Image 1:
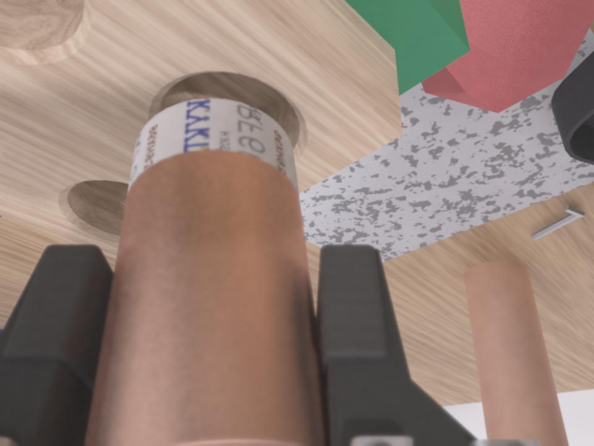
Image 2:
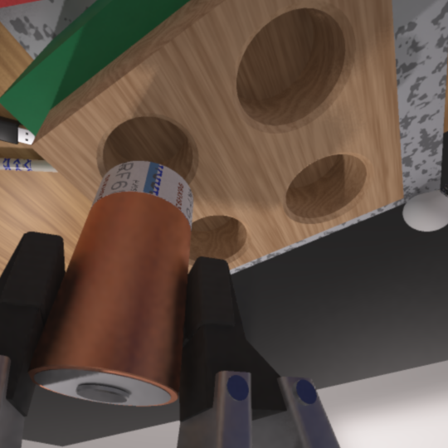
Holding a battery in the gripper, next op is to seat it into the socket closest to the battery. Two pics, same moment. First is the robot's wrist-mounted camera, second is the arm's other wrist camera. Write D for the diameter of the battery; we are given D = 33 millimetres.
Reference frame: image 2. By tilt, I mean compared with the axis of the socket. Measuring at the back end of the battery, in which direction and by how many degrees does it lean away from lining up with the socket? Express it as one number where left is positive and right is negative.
+9°
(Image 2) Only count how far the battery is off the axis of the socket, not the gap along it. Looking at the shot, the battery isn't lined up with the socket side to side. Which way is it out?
Left
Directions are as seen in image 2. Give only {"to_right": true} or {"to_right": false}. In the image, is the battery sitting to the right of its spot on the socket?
{"to_right": false}
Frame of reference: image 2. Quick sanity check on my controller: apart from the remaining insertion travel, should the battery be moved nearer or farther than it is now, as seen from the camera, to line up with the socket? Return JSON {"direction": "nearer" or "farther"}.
{"direction": "nearer"}
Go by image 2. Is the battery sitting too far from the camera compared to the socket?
Yes
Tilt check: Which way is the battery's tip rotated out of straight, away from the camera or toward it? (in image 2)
The tip is rotated 5° toward the camera.
